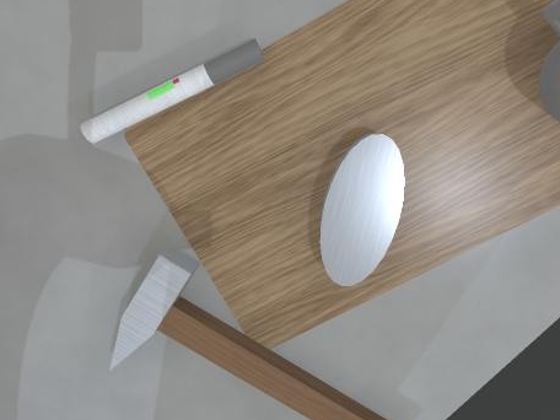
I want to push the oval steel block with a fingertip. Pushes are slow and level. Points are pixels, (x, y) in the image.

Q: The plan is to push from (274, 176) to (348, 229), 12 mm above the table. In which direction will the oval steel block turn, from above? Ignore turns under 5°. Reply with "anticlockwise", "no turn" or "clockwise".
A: anticlockwise
